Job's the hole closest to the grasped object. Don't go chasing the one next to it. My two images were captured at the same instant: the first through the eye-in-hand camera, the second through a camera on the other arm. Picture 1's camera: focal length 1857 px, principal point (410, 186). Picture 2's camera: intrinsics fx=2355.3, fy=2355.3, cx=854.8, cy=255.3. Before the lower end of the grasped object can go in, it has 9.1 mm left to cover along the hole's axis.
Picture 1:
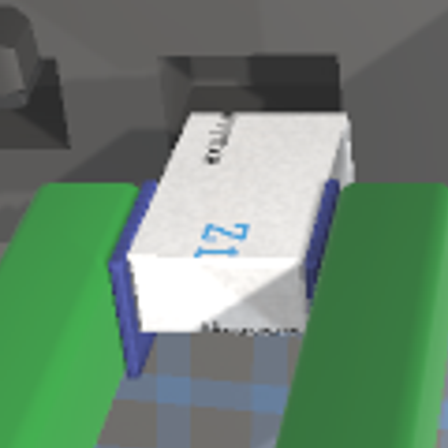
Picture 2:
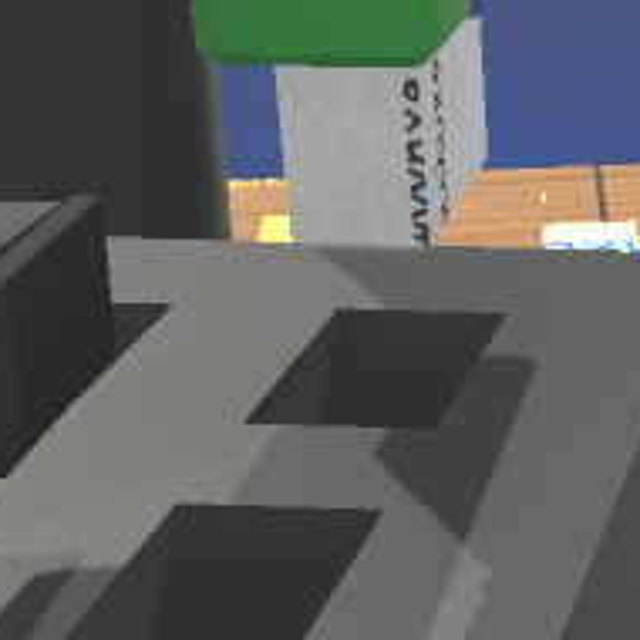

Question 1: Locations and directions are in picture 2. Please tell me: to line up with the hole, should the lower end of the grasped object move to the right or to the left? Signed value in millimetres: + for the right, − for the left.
-1

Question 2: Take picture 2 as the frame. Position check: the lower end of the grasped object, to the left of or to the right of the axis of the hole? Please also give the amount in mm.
1 mm right

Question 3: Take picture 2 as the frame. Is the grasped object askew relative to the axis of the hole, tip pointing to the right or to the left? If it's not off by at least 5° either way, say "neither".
neither

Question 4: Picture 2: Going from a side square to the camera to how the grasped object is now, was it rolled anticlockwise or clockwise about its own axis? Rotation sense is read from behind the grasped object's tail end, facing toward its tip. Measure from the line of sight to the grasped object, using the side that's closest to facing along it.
clockwise

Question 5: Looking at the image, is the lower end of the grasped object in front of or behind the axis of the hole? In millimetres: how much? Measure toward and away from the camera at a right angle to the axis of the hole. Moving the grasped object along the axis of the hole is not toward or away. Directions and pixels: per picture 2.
3 mm behind
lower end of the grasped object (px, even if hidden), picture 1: (273, 146)
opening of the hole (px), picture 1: (251, 102)
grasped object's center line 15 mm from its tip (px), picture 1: (246, 223)
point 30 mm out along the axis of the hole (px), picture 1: (205, 252)
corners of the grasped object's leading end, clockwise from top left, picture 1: (197, 116), (343, 116), (348, 177), (205, 176)
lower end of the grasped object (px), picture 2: (394, 206)
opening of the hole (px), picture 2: (383, 365)
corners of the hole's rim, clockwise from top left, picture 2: (337, 308), (507, 313), (435, 429), (242, 423)
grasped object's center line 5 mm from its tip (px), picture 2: (389, 128)
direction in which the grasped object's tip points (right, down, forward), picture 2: [0.00, 0.93, 0.36]
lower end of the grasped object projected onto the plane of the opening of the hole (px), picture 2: (404, 344)
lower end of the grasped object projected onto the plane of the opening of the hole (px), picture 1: (284, 105)
